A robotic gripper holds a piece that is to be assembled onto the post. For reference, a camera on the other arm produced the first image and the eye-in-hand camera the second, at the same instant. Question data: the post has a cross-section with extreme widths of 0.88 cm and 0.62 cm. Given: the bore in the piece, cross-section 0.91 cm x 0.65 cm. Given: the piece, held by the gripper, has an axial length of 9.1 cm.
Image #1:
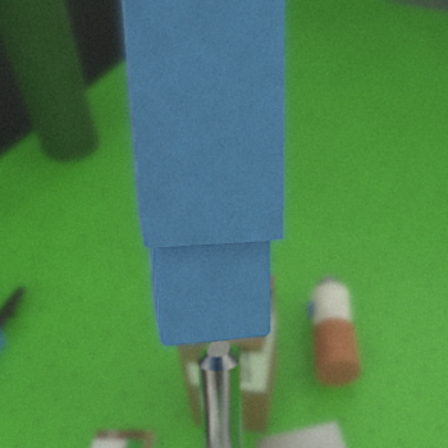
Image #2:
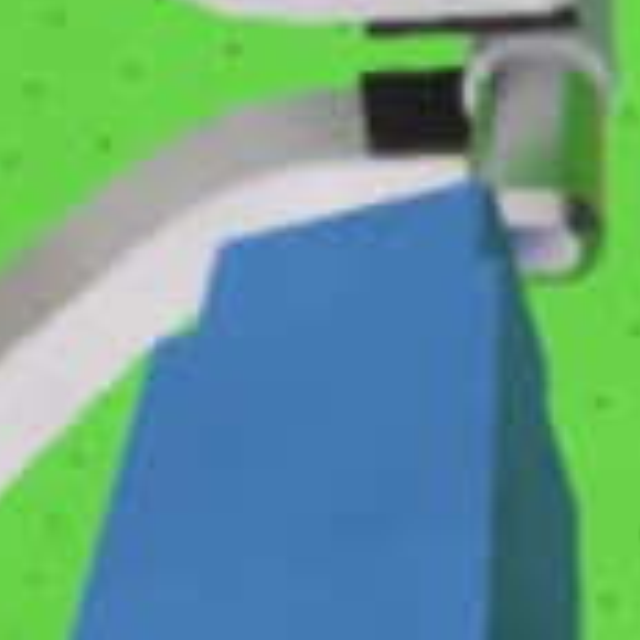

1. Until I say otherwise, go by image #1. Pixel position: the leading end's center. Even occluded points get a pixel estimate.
(208, 319)

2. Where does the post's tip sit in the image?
(218, 348)

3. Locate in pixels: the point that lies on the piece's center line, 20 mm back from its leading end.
(202, 164)

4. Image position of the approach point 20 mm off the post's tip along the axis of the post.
(213, 216)

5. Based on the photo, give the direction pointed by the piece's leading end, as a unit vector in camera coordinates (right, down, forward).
[0.00, 0.94, 0.34]

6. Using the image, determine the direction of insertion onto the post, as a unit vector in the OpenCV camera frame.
[0.00, 0.93, 0.36]

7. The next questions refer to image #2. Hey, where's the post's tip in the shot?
(531, 249)

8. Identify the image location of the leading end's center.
(384, 311)

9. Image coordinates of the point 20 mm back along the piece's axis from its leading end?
(359, 509)

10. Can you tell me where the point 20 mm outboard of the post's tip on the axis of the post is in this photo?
(522, 427)

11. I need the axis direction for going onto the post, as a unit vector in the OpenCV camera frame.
[0.00, -0.36, 0.93]

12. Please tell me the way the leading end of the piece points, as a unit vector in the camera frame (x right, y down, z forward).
[-0.02, -0.37, 0.93]

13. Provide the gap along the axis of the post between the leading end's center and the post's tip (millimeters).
8

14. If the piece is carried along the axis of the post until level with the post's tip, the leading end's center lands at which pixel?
(394, 245)

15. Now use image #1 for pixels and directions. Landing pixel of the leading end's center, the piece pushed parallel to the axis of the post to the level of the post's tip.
(211, 373)

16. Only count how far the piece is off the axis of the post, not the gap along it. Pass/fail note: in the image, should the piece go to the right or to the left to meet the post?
To the right

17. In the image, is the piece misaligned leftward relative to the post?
Yes

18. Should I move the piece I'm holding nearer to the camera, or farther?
I should move it farther.

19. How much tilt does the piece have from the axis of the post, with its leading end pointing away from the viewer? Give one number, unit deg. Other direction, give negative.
-1

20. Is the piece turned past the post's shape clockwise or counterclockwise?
counterclockwise

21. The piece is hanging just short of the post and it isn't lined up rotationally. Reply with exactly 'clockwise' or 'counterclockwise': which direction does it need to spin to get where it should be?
clockwise

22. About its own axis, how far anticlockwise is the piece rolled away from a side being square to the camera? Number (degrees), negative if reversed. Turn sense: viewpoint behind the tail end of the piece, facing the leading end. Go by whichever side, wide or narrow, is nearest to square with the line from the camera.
7
